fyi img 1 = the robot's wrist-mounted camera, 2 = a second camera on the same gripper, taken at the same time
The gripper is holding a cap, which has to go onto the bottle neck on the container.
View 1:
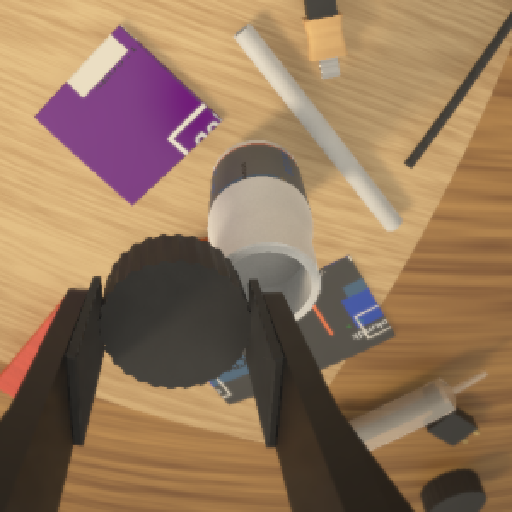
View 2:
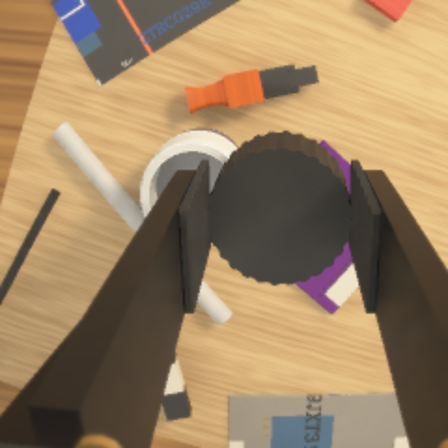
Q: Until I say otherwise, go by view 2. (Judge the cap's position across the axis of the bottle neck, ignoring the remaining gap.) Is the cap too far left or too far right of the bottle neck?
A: right
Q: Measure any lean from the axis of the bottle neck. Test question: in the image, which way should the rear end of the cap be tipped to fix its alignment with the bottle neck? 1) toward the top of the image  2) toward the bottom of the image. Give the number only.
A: 1
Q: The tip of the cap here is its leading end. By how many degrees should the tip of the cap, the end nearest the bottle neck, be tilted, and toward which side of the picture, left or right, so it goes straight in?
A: 7° to the left
